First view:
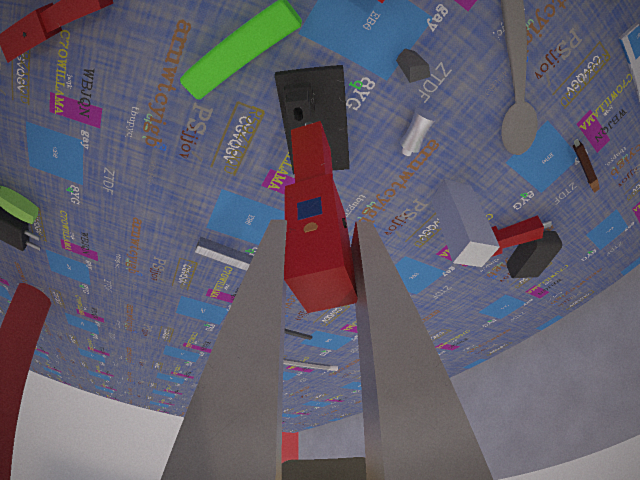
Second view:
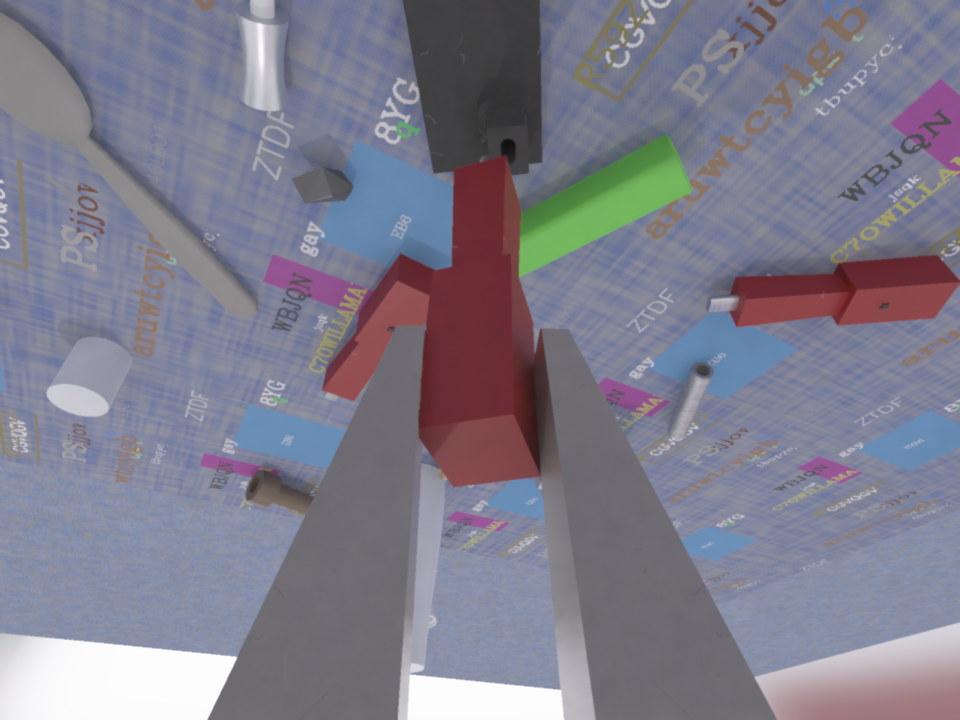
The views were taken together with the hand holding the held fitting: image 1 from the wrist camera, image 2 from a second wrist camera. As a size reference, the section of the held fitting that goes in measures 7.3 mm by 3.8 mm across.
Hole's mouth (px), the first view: x=298, y=114
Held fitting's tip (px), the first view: x=310, y=127
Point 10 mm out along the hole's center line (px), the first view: x=297, y=124
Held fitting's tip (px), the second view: x=489, y=166
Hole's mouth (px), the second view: x=508, y=152
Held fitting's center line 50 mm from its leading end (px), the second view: x=485, y=294
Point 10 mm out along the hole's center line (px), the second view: x=510, y=171
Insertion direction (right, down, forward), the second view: [-0.02, -0.75, 0.66]
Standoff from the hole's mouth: 0.0106 m
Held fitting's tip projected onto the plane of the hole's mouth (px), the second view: x=487, y=146
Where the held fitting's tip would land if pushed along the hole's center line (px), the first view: x=310, y=117
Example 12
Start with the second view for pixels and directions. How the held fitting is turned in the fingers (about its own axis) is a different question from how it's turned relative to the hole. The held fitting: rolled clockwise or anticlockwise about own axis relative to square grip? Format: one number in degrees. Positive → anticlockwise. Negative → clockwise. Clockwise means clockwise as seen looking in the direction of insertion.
20
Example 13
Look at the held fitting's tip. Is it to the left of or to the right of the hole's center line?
Left
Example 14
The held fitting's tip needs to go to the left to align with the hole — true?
No
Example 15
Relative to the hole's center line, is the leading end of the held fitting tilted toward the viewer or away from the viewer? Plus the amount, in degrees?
0°
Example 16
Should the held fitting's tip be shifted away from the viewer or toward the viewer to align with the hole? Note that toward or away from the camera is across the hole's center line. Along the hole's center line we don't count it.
Away
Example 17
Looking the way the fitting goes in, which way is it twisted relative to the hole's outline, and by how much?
Counterclockwise, 11°
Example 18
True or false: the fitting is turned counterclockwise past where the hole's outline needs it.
True
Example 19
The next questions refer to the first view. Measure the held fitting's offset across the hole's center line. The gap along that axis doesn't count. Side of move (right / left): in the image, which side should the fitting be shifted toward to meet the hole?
Left
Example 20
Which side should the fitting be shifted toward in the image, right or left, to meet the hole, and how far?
Left, 5.9 mm
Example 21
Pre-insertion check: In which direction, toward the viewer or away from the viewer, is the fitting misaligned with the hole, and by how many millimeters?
Away from the viewer, 1.4 mm
